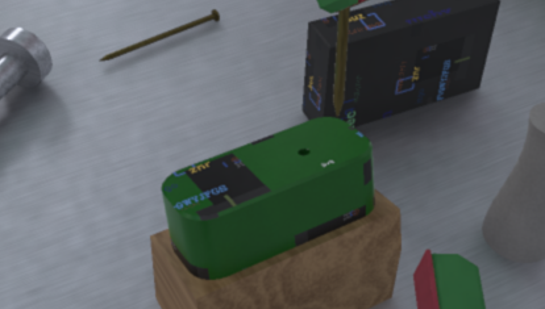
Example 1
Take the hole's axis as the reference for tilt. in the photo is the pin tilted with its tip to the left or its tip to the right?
left

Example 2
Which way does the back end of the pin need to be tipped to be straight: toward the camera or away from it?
The back end needs to be tipped toward the camera.

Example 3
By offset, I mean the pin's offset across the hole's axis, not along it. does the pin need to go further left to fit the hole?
yes

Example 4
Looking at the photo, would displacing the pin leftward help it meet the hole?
Yes

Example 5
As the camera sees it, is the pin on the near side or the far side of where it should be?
the near side
